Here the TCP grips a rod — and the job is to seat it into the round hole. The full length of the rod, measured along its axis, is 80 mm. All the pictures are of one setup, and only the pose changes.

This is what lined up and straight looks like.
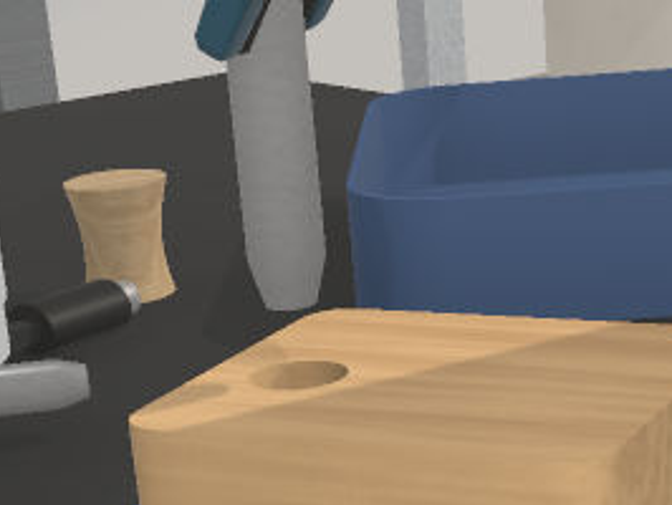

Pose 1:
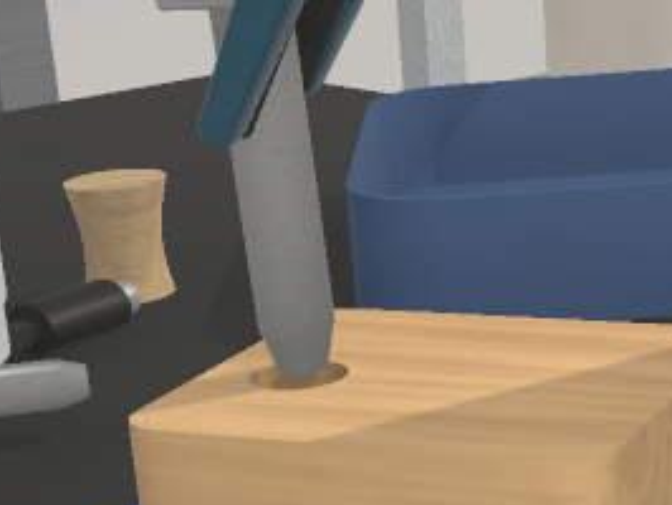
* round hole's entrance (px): [298, 375]

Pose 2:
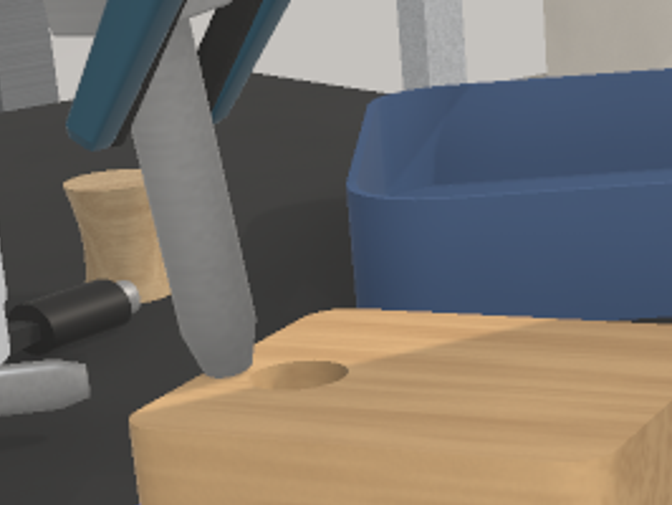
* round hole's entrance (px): [298, 375]

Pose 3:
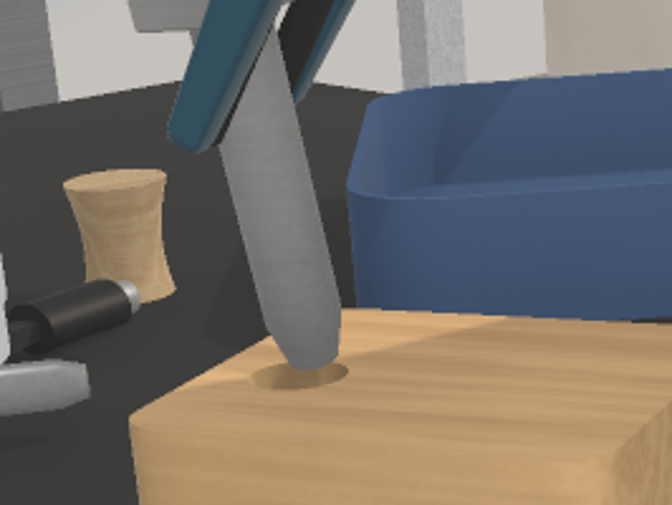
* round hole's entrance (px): [298, 375]

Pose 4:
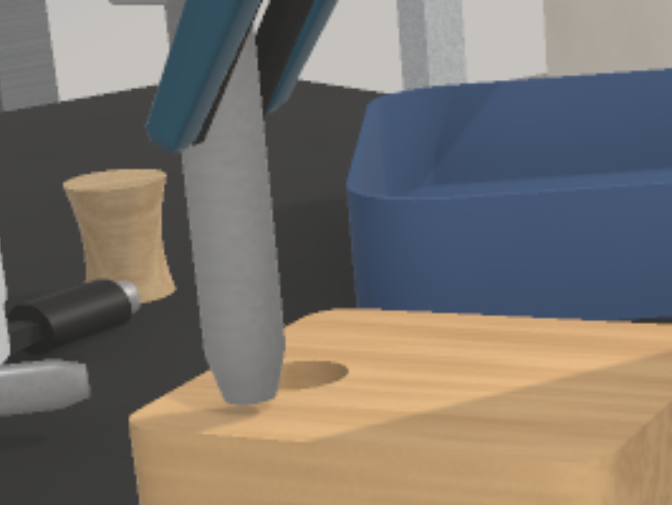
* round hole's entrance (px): [298, 375]

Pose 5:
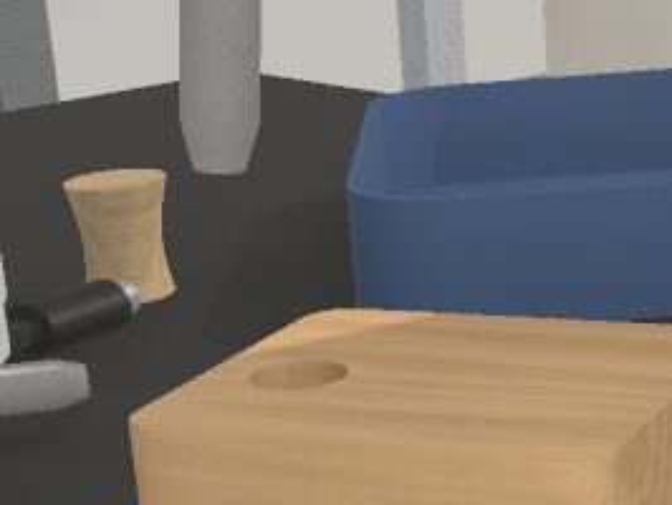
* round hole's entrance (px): [298, 375]

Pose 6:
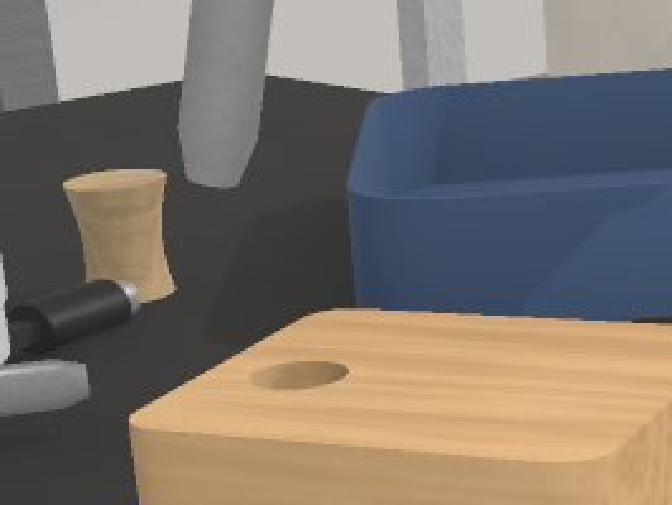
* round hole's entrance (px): [298, 375]

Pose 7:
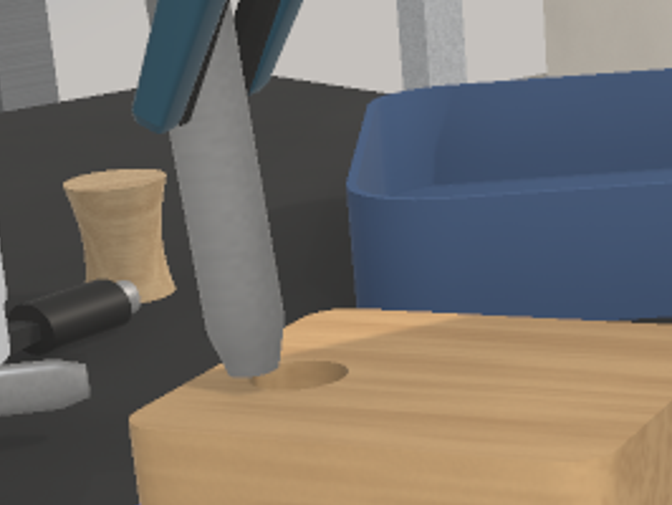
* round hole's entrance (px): [298, 375]
